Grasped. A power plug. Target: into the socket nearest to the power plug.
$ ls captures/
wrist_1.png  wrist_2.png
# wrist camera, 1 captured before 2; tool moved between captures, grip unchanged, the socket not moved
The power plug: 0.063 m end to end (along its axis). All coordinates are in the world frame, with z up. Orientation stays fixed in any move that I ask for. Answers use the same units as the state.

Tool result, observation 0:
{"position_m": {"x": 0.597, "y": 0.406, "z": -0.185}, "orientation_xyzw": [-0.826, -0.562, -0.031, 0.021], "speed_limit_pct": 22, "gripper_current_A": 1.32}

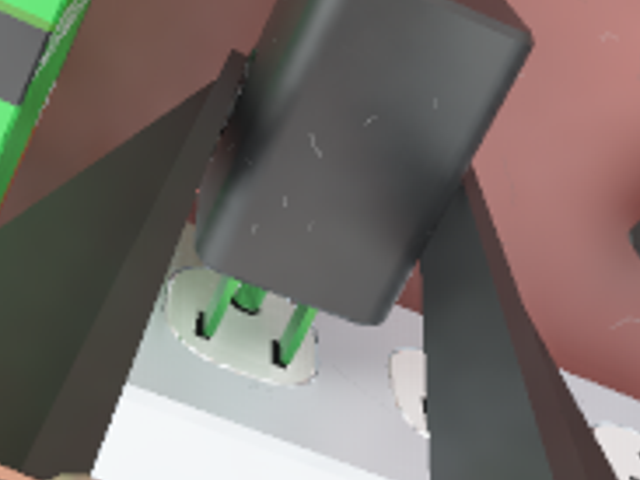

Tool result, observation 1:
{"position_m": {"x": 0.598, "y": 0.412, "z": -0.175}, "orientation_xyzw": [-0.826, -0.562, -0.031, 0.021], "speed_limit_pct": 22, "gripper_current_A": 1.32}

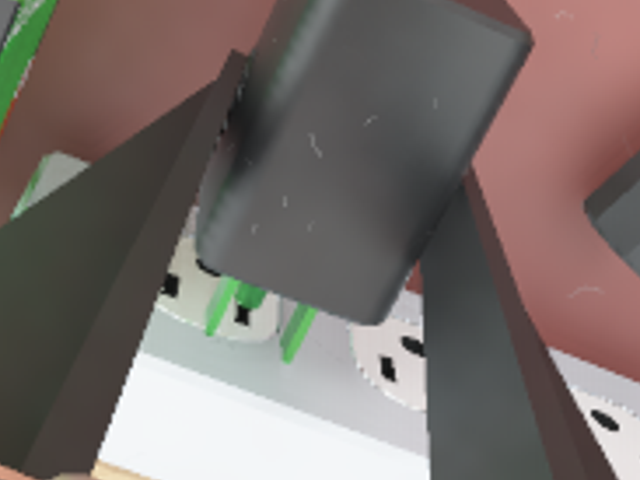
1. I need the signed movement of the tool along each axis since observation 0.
{"x": 0.001, "y": 0.006, "z": 0.010}
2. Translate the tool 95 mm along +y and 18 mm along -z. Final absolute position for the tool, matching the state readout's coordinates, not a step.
{"x": 0.598, "y": 0.507, "z": -0.193}
